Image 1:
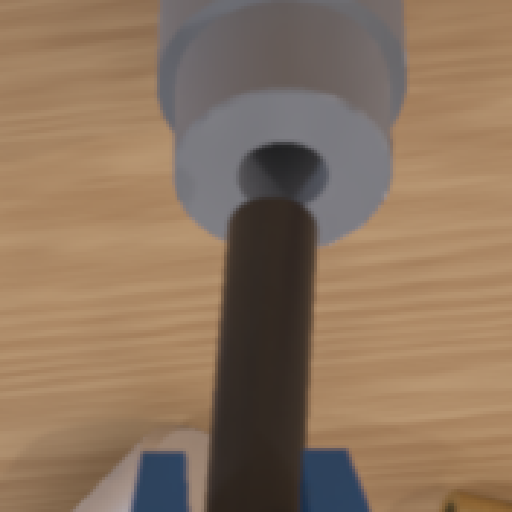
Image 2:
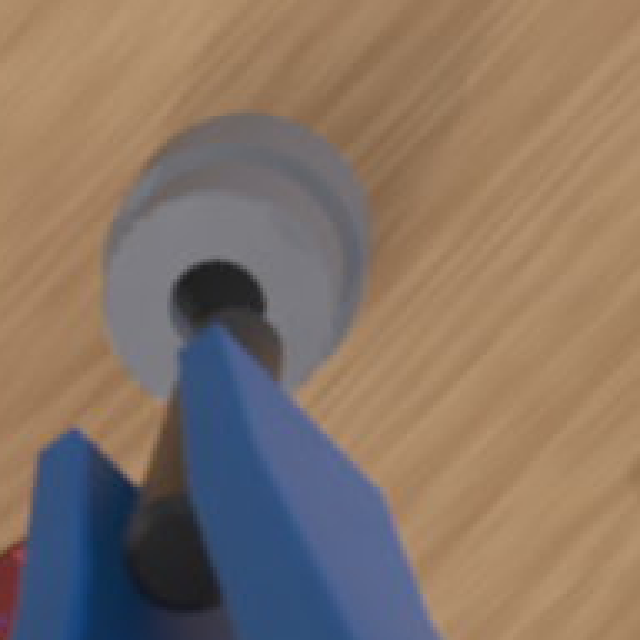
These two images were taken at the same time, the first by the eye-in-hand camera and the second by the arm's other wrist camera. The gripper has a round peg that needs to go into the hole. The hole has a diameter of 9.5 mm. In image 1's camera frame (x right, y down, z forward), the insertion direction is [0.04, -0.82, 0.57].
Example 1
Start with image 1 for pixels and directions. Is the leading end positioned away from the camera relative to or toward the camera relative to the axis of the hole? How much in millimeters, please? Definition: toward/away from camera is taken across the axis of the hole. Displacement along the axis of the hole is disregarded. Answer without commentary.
3 mm toward
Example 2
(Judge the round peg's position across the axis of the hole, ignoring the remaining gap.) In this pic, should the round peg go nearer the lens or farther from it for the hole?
Farther
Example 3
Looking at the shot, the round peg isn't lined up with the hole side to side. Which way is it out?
Left
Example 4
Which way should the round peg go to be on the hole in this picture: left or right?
right
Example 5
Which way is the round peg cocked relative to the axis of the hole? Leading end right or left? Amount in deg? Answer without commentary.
2.9 deg right
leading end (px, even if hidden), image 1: (273, 222)
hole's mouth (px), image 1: (282, 176)
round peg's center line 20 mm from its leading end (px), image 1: (263, 371)
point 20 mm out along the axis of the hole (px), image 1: (283, 317)
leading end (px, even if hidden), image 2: (235, 353)
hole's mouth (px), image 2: (217, 307)
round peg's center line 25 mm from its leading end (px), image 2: (217, 425)
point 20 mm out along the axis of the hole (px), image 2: (193, 363)
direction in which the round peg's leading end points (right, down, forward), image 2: [0.13, -0.34, 0.93]
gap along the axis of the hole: 10 mm
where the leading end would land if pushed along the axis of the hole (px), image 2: (246, 325)
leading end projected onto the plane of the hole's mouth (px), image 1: (272, 153)
